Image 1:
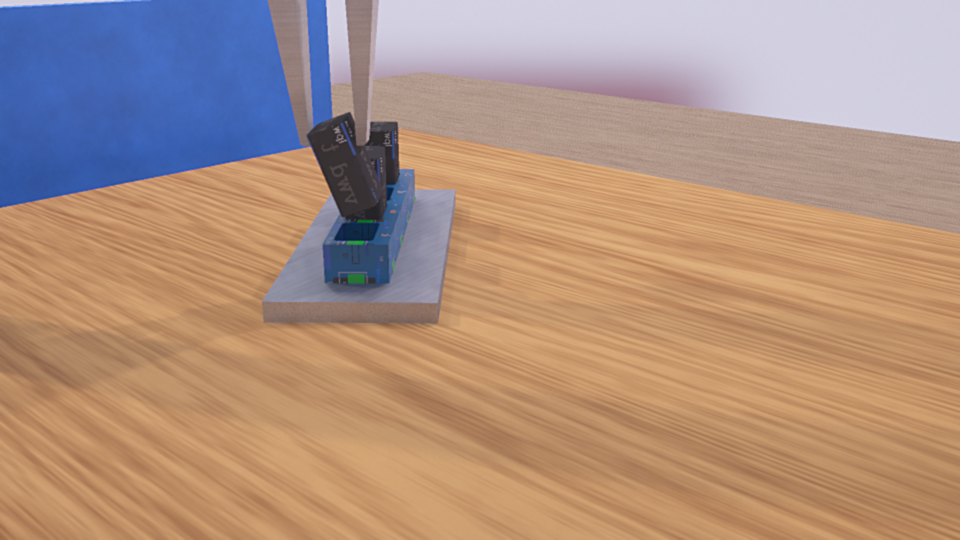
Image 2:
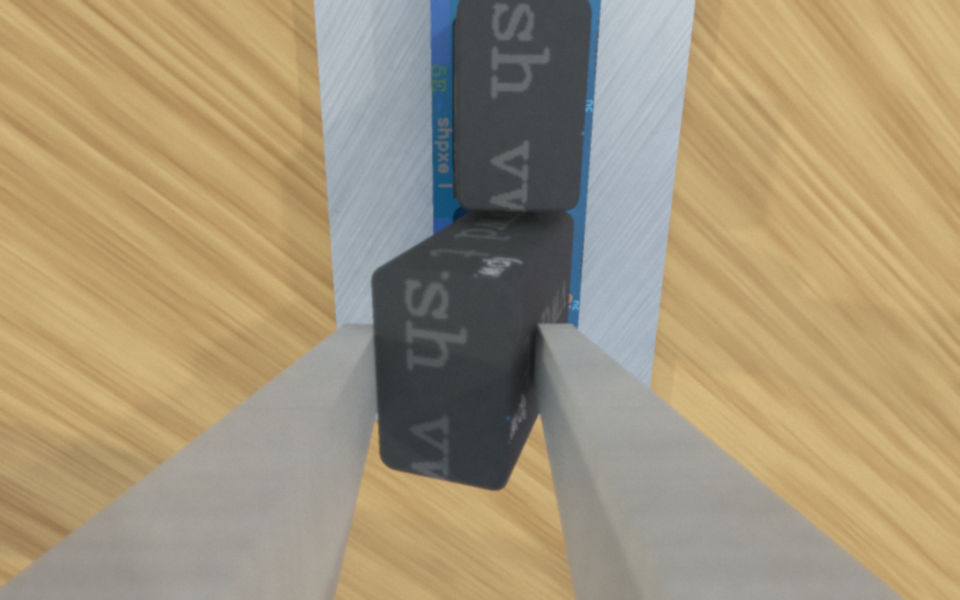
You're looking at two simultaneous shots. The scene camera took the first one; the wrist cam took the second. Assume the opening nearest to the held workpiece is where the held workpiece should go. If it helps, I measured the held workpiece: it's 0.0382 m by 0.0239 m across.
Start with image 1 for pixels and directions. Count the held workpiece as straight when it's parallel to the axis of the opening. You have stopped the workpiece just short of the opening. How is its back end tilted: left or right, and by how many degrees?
Left, 20.2°
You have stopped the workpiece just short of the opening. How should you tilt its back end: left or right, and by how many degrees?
Right, 20.2°
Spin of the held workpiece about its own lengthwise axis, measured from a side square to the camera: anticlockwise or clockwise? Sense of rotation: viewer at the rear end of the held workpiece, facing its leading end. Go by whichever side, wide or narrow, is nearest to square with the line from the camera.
Clockwise
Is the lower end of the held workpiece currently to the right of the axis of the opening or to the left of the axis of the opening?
Right
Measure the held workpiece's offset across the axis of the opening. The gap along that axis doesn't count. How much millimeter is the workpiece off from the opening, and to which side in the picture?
4.5 mm to the right
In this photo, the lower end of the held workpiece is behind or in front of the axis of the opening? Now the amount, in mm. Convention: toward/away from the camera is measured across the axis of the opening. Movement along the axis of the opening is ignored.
Behind, 2.8 mm
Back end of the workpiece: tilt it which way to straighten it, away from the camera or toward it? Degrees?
Toward the camera, 3.3°
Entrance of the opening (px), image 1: (357, 231)
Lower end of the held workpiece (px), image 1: (363, 203)
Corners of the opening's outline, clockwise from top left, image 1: (342, 222), (380, 222), (373, 241), (332, 240)
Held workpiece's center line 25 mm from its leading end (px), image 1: (347, 167)
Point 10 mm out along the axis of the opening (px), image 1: (356, 216)
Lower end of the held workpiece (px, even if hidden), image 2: (521, 285)
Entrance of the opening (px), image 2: (499, 277)
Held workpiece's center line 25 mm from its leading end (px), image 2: (491, 321)
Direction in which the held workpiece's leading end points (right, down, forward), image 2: [0.31, -0.32, 0.90]
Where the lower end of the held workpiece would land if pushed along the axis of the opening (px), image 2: (514, 265)
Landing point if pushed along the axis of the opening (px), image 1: (364, 229)
